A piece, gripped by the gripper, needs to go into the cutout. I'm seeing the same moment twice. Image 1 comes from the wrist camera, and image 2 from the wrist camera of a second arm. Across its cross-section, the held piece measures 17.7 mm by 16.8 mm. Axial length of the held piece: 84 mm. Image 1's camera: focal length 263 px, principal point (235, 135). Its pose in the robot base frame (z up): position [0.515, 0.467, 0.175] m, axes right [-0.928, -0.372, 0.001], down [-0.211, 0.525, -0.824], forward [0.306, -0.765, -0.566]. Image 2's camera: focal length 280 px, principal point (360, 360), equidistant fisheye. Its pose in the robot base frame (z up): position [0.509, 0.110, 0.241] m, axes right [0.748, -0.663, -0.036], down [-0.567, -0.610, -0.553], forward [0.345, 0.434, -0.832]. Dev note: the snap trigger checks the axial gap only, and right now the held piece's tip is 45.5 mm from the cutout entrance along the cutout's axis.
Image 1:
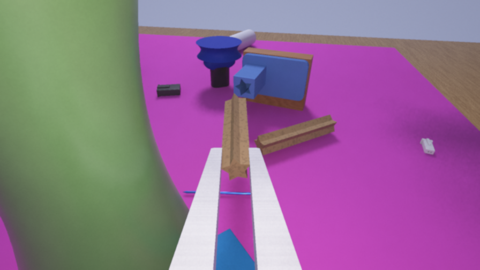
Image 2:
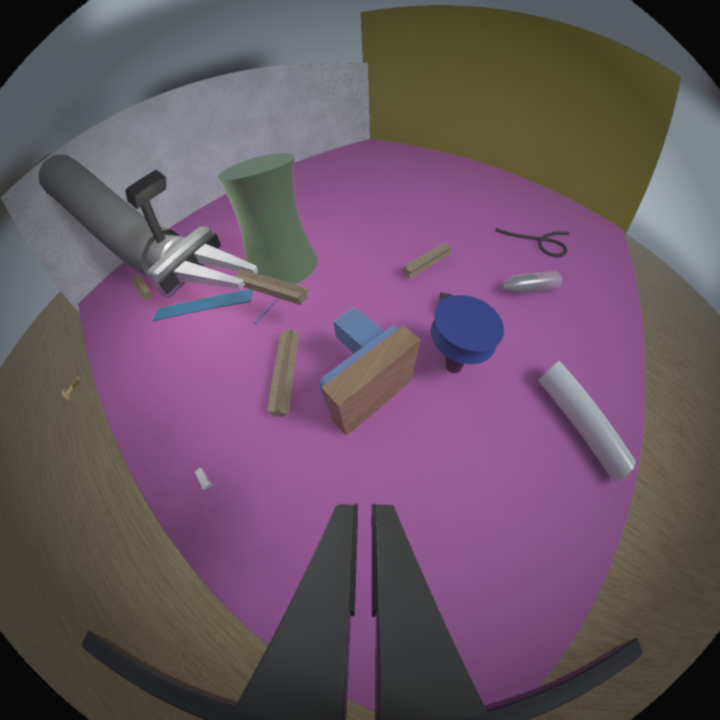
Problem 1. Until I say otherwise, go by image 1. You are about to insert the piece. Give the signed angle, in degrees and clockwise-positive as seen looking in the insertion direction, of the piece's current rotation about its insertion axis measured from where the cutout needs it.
+8°
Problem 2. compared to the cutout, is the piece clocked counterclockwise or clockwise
clockwise
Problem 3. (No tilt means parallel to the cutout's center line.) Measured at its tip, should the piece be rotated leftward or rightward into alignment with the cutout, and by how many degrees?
Rightward, 22°
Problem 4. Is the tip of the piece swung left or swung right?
It's swung left.
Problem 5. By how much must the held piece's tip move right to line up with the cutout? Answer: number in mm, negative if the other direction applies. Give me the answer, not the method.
-9.8
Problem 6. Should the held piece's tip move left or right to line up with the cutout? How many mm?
9.8 mm left
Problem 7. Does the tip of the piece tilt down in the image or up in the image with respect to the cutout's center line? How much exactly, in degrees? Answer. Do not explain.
0°
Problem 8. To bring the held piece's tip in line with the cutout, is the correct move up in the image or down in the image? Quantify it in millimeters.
6.8 mm down
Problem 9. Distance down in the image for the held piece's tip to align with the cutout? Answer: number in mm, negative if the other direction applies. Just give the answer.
+6.8
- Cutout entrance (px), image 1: (243, 87)
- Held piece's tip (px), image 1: (236, 102)
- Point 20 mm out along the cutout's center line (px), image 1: (236, 95)
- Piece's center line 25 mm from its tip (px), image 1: (236, 118)
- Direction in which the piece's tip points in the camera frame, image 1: [0.00, -0.57, 0.82]
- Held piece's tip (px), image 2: (303, 295)
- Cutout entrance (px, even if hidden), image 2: (344, 322)
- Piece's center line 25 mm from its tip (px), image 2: (282, 289)
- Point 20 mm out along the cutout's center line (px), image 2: (330, 309)
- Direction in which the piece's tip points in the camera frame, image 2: [0.89, 0.35, -0.28]
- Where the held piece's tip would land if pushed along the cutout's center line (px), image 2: (334, 323)
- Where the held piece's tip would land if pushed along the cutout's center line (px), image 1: (253, 82)
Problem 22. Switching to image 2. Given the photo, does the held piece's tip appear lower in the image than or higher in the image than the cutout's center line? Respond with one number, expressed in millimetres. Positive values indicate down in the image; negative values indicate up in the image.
+5.8
